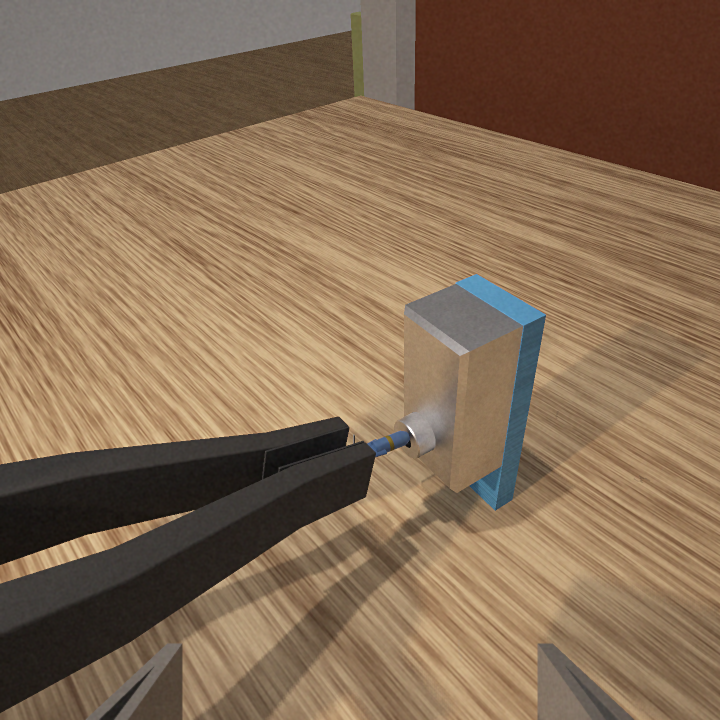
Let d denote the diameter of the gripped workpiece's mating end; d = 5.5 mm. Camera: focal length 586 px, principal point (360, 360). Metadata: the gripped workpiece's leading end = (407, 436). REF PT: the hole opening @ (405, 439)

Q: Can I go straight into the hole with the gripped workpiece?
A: No. Swing the gripped workpiece's tail end 6° down in the image, pivoting on its tip. Shift the gripped workpiece 1.0 mm down in the image and 3.1 mm away from the camera. Then push it straight in.
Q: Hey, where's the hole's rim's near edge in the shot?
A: (409, 438)
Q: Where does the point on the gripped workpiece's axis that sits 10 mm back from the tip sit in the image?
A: (382, 445)
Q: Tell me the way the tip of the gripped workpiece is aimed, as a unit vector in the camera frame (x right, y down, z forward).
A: [0.87, -0.28, 0.40]
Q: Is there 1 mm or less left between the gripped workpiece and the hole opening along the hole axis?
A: yes
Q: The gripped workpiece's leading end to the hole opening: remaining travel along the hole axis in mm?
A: 0.3 mm
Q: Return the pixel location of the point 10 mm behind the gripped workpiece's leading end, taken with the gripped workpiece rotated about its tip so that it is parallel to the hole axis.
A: (384, 448)
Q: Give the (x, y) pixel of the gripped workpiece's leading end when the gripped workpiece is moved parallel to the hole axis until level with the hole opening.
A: (407, 435)
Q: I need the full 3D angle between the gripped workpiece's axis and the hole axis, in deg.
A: 6
